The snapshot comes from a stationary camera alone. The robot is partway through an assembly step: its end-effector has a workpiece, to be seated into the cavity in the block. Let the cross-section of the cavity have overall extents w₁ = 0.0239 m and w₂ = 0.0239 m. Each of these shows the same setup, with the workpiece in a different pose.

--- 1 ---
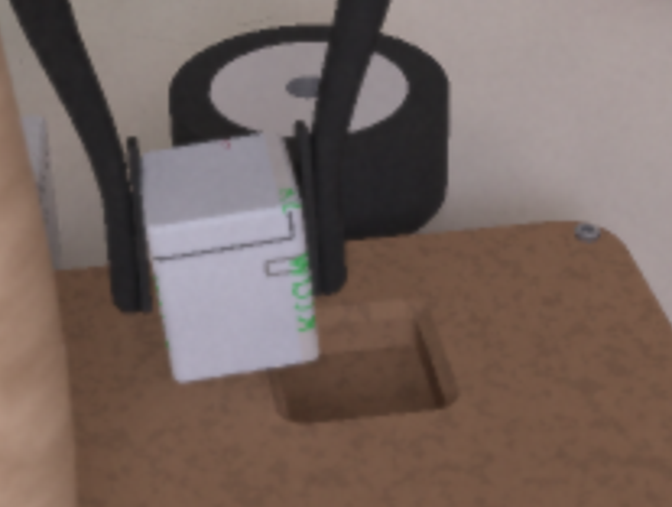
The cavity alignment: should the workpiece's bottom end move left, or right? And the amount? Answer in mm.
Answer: Right, 18 mm
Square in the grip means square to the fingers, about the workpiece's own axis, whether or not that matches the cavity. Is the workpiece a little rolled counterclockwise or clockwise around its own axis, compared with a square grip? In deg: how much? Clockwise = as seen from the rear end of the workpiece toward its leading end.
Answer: 0 deg
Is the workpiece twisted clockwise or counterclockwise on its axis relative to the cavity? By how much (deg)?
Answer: Clockwise, 1 deg
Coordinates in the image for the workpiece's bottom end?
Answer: (240, 330)
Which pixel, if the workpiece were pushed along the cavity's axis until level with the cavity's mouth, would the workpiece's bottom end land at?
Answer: (240, 335)

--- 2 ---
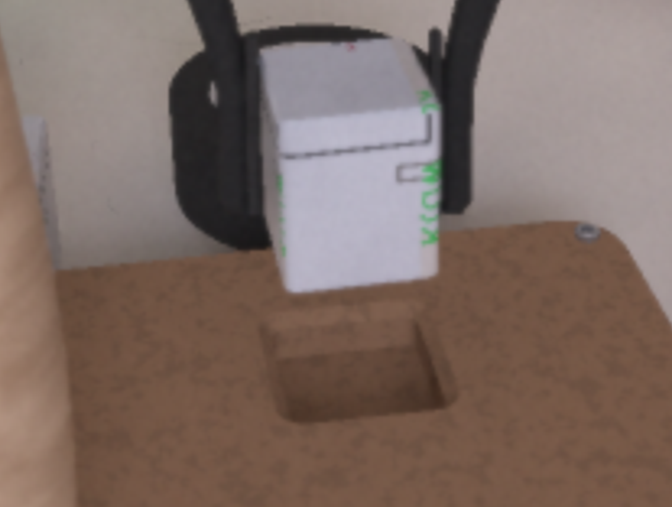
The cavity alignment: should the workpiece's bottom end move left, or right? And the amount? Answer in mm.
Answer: Right, 1 mm
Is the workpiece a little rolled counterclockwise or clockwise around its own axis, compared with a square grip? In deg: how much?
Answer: Counterclockwise, 11 deg
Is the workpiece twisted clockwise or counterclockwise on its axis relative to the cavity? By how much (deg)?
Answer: Counterclockwise, 1 deg
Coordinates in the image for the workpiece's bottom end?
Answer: (349, 245)
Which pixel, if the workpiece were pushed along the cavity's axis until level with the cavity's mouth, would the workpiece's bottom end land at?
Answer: (349, 345)

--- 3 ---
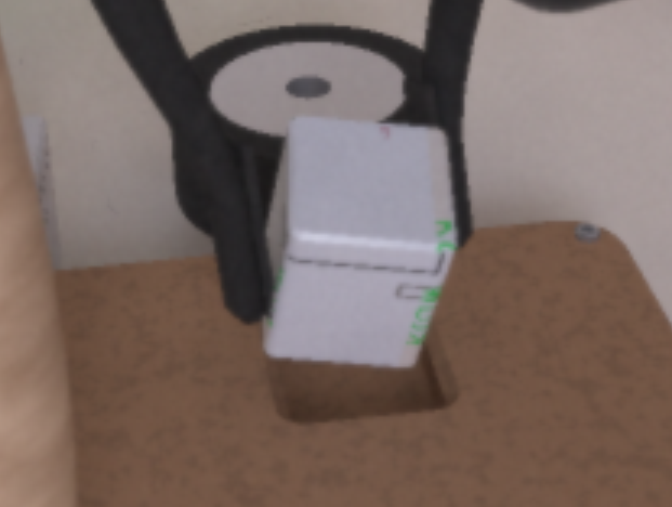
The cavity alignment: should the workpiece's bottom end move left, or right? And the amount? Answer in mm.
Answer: Right, 3 mm
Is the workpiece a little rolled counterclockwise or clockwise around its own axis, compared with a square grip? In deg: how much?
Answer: Clockwise, 28 deg
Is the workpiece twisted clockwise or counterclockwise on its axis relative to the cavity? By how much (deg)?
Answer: Clockwise, 7 deg
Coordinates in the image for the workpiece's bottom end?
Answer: (337, 302)
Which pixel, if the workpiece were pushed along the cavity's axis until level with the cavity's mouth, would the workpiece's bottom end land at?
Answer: (338, 361)

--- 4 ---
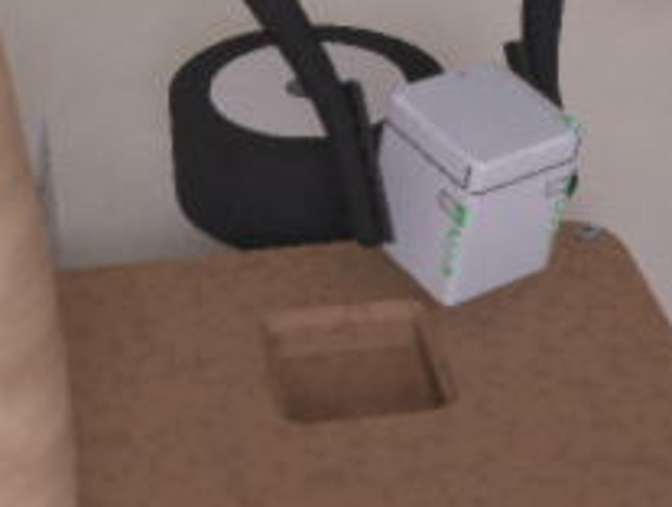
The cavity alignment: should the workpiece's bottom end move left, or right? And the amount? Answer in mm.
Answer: Left, 15 mm
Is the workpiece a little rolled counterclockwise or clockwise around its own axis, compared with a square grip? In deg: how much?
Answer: Counterclockwise, 18 deg
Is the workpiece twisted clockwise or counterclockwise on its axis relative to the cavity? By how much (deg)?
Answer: Counterclockwise, 27 deg
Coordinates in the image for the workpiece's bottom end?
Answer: (453, 248)
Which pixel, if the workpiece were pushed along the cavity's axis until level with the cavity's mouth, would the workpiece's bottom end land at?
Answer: (453, 263)
